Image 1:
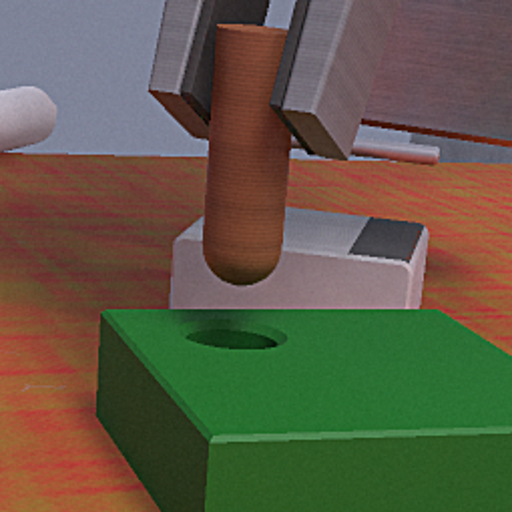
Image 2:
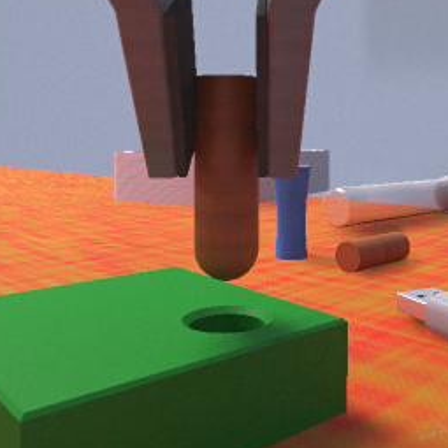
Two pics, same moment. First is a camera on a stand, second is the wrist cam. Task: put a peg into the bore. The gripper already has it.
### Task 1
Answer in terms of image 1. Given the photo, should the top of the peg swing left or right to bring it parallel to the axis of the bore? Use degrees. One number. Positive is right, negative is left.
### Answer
0
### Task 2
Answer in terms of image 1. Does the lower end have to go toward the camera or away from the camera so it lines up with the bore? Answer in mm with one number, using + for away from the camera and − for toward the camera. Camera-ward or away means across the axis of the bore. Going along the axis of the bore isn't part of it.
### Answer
-0.9
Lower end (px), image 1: (239, 284)
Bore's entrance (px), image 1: (232, 334)
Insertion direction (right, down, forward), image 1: [-0.09, 0.93, 0.35]
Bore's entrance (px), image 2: (227, 318)
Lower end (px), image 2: (226, 279)
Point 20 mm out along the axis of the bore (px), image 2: (227, 200)
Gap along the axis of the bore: 6.9 mm
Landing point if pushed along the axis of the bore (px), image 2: (226, 320)
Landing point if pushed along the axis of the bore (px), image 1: (235, 332)
